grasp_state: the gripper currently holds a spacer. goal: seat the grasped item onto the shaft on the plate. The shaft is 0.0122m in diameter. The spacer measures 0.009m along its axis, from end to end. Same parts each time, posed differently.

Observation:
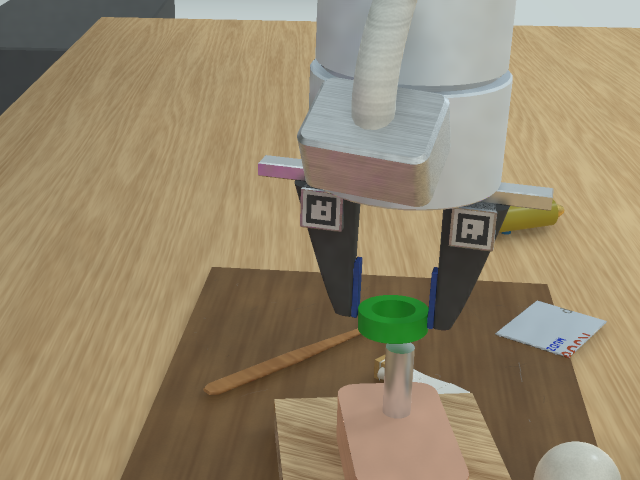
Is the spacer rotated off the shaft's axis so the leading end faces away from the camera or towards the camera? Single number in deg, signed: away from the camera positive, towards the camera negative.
-2.0

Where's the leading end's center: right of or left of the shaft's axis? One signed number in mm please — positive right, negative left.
-4

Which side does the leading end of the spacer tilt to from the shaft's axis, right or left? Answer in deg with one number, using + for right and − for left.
1.1
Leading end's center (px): (392, 328)
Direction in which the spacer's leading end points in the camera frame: [-0.01, 0.94, 0.35]

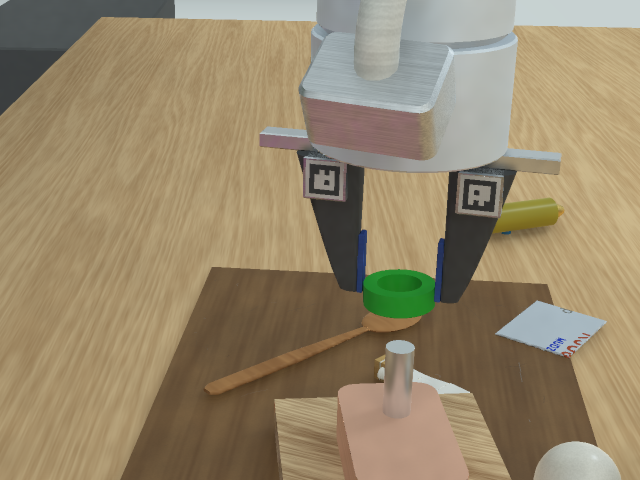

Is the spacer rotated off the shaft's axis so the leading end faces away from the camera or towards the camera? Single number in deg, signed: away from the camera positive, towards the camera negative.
-1.4

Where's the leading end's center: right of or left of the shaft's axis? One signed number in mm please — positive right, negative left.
-2

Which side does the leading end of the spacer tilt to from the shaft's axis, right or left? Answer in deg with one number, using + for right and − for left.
2.2
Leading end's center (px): (399, 303)
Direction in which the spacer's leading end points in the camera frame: [0.01, 0.94, 0.35]

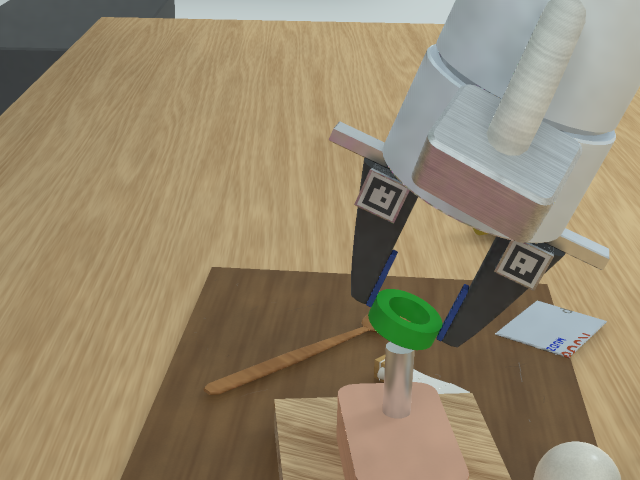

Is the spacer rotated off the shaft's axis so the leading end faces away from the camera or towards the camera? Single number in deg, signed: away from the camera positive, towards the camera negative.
3.6

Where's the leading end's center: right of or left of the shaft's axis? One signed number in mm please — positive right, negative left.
0

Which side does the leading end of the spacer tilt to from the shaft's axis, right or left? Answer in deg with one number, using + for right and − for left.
-20.7
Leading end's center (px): (400, 328)
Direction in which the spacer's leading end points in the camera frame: [-0.37, 0.82, 0.44]

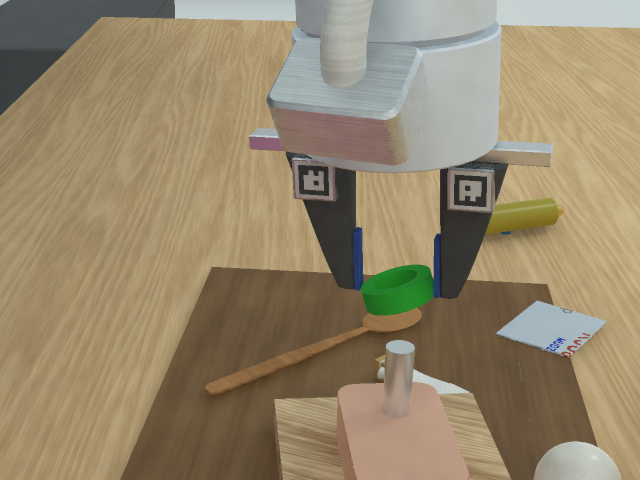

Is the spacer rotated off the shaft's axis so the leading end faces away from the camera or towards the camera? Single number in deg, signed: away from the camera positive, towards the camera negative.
-4.3

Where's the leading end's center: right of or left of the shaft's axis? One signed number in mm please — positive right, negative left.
-1

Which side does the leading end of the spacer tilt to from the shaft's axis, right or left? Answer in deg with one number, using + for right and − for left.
18.8
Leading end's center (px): (401, 299)
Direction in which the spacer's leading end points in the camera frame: [0.29, 0.92, 0.27]

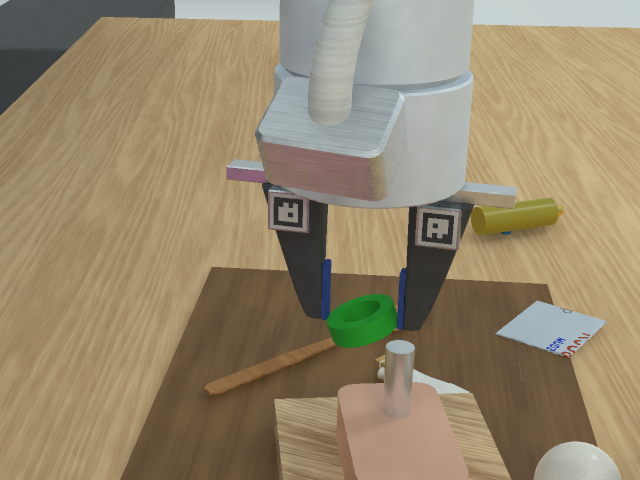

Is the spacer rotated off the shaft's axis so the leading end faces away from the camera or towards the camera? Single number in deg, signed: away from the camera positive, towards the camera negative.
-0.8

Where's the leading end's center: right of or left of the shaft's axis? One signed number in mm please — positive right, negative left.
-15

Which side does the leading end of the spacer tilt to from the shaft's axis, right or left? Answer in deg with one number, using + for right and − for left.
20.0
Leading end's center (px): (366, 330)
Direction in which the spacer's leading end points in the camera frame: [0.32, 0.89, 0.32]

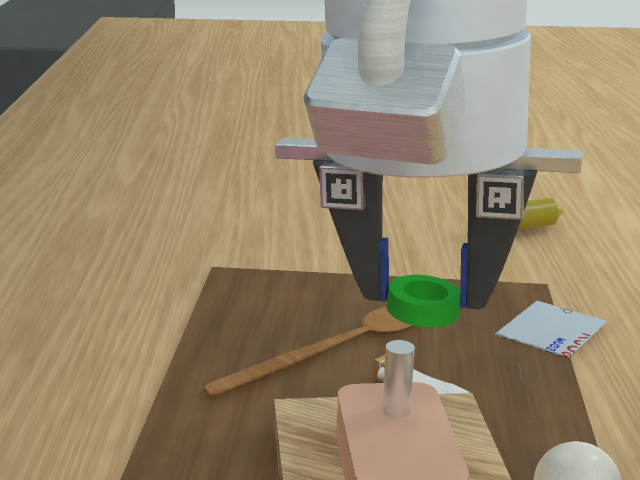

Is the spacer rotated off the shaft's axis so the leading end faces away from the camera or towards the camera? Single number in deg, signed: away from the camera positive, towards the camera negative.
0.2

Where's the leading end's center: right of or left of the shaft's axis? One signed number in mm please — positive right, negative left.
8

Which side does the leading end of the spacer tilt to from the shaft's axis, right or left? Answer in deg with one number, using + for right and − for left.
-3.4
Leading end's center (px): (422, 310)
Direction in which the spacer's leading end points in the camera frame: [-0.08, 0.92, 0.39]
